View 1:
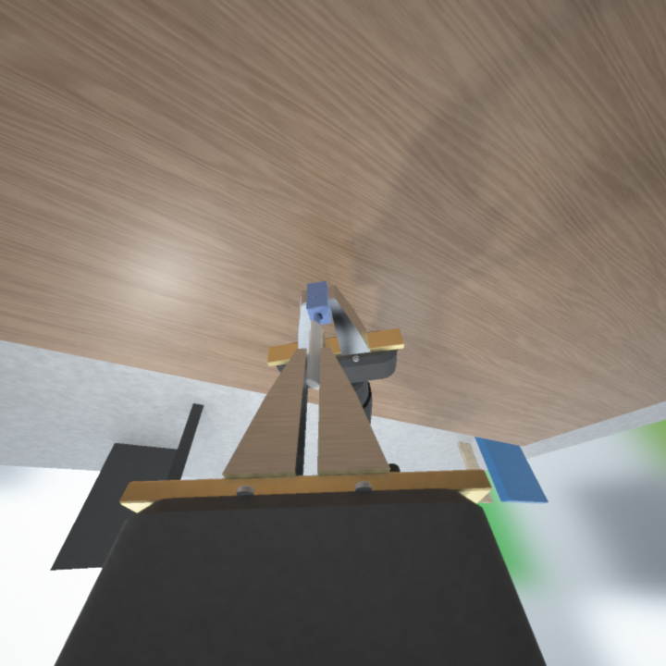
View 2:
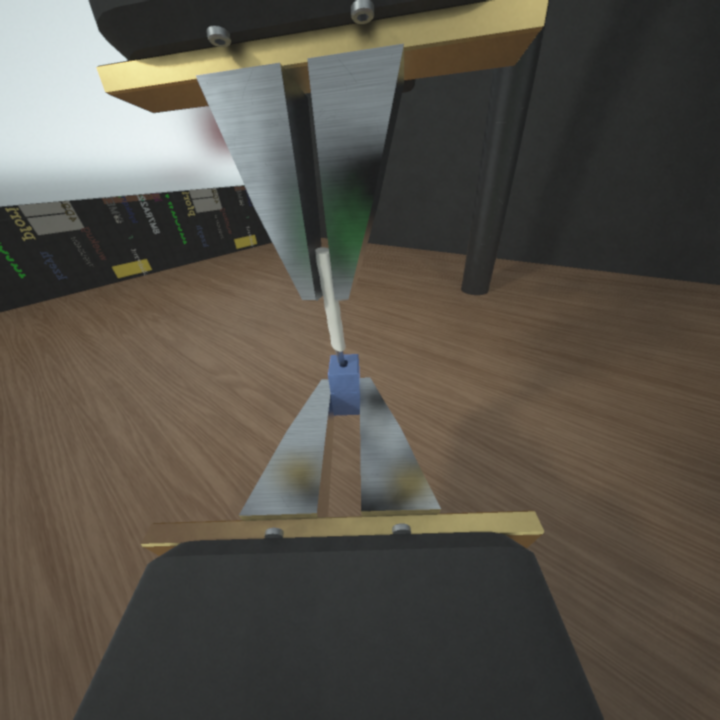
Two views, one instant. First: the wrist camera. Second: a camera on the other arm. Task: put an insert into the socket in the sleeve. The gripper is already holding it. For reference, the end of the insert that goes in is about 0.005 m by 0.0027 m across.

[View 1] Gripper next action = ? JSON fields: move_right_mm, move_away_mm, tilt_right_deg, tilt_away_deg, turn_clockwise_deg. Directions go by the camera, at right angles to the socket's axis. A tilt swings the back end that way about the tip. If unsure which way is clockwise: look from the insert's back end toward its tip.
{"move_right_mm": 1.4, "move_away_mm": 0.7, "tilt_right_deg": 2, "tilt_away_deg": -1, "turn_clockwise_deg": 19}
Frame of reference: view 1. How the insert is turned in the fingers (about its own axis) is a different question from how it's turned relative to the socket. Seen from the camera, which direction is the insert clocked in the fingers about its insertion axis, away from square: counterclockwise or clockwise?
counterclockwise
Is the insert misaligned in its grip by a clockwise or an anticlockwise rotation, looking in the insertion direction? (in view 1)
Anticlockwise
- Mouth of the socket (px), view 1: [319, 316]
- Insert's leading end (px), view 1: [317, 315]
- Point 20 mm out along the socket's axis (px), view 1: [319, 342]
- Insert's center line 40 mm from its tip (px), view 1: [314, 373]
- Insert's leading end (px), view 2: [341, 361]
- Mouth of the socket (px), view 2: [343, 363]
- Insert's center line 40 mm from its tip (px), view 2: [326, 269]
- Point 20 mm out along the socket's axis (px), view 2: [339, 321]
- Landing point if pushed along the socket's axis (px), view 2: [341, 362]
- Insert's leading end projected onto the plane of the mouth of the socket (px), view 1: [317, 315]
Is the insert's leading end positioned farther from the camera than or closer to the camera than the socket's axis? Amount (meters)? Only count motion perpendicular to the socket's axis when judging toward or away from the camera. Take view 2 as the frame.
Farther, 0.0011 m
